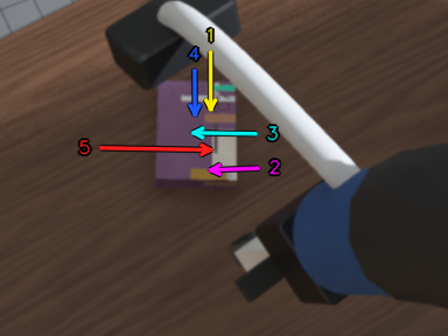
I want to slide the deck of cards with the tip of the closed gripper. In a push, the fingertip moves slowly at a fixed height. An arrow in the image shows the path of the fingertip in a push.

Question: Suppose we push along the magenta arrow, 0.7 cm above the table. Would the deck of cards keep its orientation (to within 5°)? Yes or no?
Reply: No
